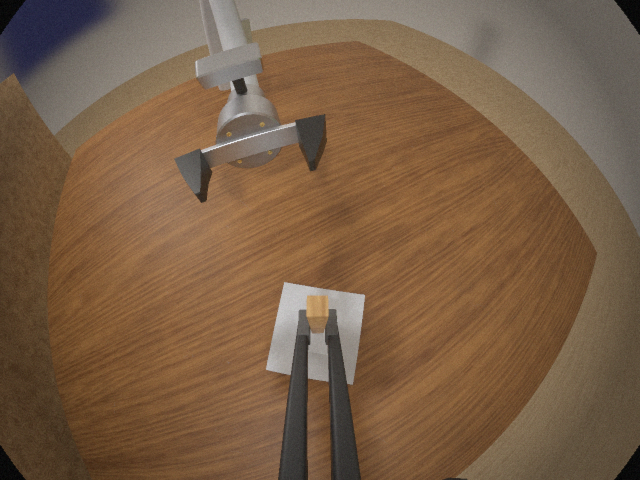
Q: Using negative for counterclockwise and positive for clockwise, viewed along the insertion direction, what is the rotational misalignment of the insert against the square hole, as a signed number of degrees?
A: -10°

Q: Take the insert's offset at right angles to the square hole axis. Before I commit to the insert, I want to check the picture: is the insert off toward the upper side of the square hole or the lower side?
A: It's off toward the lower side in the picture.

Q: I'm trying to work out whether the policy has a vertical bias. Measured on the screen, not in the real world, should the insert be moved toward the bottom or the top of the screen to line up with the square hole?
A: Top

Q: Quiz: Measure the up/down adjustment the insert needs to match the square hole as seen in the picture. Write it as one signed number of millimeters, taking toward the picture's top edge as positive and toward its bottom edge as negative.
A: +2.0 mm
